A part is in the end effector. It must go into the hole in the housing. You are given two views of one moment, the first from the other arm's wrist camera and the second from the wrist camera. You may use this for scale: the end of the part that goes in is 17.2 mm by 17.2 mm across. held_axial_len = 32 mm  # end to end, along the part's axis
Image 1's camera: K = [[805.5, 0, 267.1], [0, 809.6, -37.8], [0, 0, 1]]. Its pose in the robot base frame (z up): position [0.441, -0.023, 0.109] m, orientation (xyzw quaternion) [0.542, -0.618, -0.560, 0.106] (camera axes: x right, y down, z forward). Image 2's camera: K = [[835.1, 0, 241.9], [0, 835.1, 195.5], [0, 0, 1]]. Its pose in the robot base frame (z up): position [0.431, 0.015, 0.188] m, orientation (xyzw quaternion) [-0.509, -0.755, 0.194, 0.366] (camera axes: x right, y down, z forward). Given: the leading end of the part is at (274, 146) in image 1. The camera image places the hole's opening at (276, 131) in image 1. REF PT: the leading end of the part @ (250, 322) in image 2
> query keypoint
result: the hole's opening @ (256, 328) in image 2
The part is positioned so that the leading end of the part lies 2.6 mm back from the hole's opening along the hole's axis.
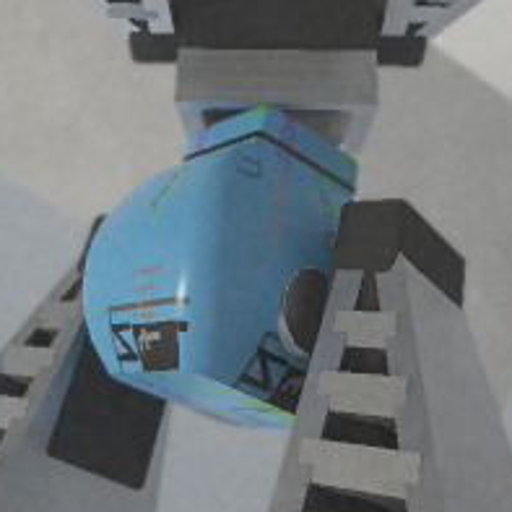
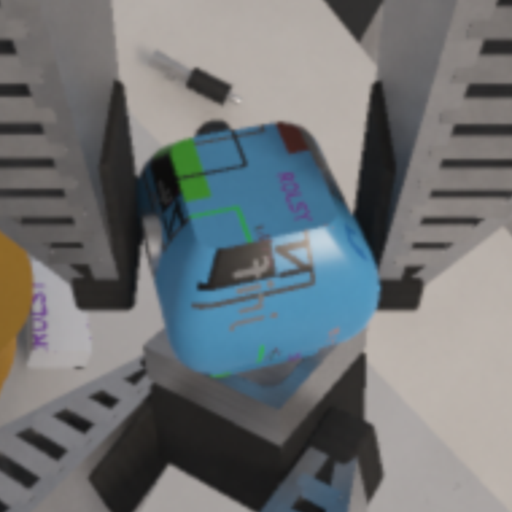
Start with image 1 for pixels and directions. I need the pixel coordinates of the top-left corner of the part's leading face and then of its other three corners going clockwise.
(193, 132), (268, 103), (358, 161), (279, 183)
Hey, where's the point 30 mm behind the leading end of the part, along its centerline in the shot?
(216, 385)
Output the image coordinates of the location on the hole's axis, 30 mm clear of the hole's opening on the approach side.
(273, 373)
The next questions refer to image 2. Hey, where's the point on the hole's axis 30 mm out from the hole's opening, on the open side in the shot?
(246, 162)
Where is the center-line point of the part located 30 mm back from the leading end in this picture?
(251, 189)
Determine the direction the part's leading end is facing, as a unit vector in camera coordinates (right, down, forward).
[0.00, 0.68, 0.73]
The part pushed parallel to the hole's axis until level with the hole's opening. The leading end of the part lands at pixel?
(251, 335)
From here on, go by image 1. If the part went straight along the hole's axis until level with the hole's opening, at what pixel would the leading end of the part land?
(274, 127)
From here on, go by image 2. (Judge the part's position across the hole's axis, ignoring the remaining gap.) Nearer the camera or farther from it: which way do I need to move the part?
Farther from it.
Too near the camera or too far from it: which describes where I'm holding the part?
Too near the camera.
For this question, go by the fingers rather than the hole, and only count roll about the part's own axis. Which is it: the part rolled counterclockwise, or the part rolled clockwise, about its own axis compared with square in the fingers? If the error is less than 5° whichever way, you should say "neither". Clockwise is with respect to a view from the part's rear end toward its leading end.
counterclockwise
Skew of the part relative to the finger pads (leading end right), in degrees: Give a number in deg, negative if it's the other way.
0
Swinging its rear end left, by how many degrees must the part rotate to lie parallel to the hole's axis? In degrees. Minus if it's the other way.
2
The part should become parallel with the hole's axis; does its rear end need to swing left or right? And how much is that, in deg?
left, 2°
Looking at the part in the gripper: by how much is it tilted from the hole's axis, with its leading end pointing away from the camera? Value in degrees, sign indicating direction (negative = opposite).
16
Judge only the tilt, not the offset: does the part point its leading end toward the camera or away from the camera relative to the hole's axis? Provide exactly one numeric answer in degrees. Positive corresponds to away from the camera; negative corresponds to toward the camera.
16
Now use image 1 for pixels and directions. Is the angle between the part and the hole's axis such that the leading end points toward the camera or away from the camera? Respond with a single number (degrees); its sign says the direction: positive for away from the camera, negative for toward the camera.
11
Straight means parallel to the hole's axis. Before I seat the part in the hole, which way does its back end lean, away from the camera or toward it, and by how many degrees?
Toward the camera, by 11 degrees.
